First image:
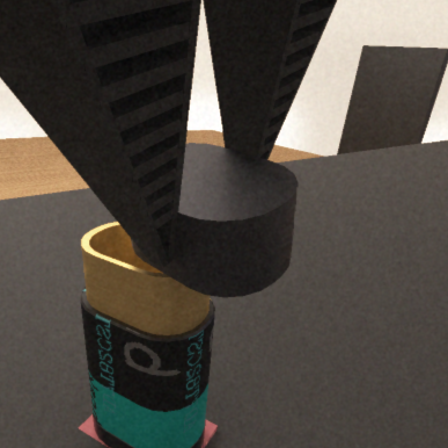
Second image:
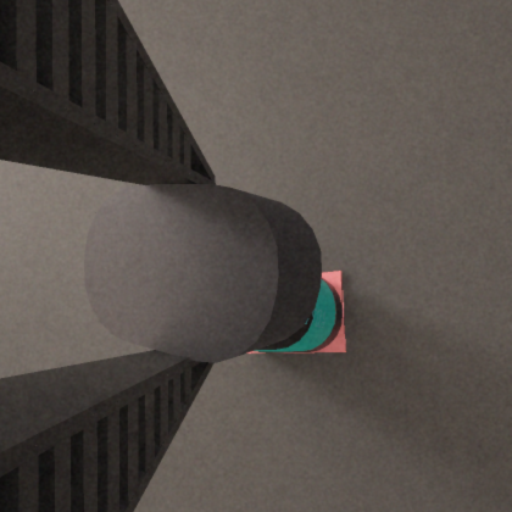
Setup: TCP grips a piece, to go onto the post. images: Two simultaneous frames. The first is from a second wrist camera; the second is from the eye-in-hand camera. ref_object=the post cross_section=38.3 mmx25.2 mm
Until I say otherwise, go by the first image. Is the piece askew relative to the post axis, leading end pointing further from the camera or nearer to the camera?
Further

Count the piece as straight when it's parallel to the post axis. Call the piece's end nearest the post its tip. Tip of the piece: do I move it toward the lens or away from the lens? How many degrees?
Toward the lens, 8°

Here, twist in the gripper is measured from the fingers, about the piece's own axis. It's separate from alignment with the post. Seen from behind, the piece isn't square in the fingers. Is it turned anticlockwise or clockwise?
clockwise

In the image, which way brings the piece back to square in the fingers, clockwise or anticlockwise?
anticlockwise

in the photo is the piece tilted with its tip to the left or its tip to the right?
right

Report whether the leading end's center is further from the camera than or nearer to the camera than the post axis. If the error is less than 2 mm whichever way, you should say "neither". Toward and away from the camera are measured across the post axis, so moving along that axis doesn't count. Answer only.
Nearer

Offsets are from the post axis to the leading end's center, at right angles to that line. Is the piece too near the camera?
Yes

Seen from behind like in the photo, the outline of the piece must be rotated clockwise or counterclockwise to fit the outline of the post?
counterclockwise

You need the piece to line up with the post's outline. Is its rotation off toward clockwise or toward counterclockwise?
It's off toward clockwise.

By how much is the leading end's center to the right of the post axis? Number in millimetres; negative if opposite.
16.4

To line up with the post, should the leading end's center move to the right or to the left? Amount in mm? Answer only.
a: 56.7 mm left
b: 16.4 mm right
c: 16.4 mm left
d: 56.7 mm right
c
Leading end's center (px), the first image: x=207, y=246
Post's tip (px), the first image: x=146, y=245
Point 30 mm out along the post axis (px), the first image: x=145, y=135
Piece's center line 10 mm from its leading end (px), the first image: x=205, y=212
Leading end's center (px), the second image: x=223, y=267
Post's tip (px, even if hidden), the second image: x=168, y=285
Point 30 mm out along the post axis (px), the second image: x=71, y=261
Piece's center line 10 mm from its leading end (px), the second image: x=197, y=268
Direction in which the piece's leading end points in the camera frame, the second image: [0.57, -0.01, 0.82]
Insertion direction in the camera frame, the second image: [0.56, 0.18, 0.81]
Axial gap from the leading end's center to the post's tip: 4.9 mm
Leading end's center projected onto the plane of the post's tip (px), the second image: x=234, y=271
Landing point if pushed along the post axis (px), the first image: x=206, y=263
